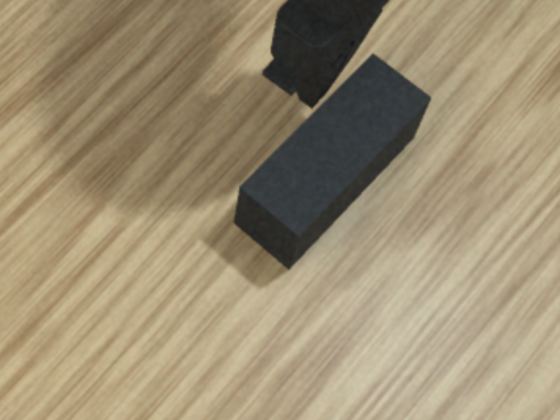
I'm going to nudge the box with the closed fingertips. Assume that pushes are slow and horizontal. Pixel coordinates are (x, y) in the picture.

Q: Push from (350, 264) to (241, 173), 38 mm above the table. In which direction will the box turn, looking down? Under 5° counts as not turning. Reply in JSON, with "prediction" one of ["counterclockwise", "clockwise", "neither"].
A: {"prediction": "clockwise"}
